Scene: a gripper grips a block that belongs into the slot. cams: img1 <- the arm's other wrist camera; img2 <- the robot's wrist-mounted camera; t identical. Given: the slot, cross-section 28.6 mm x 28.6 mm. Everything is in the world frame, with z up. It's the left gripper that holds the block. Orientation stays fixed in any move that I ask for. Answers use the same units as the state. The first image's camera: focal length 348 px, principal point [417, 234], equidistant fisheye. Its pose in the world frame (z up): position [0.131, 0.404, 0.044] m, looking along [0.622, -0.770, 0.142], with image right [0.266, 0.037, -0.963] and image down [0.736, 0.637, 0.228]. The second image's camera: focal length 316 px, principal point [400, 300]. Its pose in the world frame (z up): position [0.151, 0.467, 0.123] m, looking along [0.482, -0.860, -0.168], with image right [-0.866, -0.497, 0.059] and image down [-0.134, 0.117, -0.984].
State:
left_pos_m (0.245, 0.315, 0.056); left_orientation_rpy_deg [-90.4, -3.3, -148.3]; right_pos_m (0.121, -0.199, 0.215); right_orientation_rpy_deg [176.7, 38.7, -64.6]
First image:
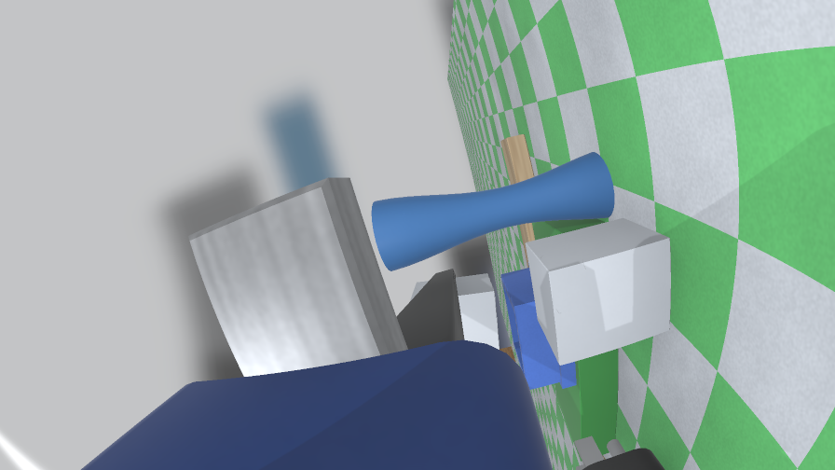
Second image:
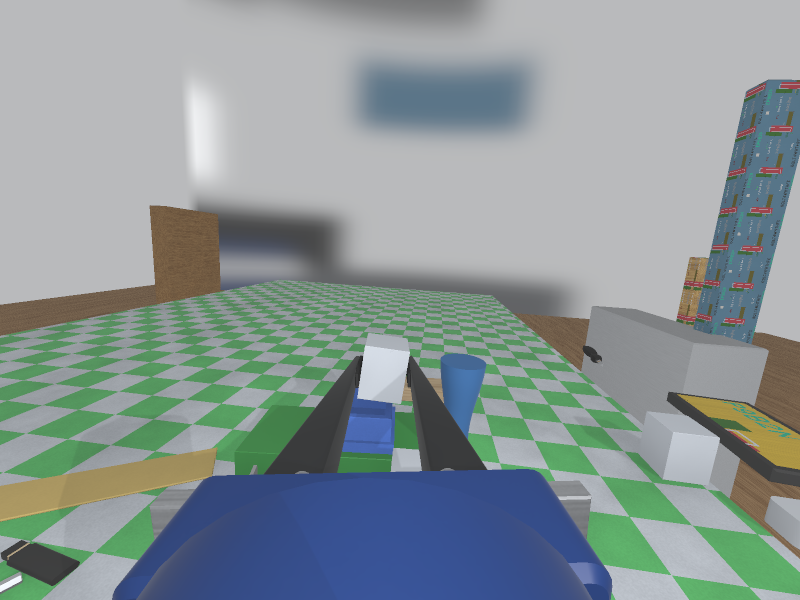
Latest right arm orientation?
[176.7, 38.7, -64.6]
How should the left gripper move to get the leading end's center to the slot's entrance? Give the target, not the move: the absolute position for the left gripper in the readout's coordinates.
(0.254, 0.320, 0.050)
